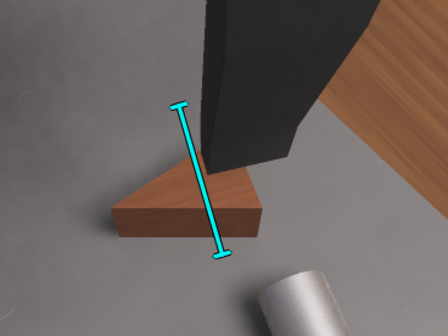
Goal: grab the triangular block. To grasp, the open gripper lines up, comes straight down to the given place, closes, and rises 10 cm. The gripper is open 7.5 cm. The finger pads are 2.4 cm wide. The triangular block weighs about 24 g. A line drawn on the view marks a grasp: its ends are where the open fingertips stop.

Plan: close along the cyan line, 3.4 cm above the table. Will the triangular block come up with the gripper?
No
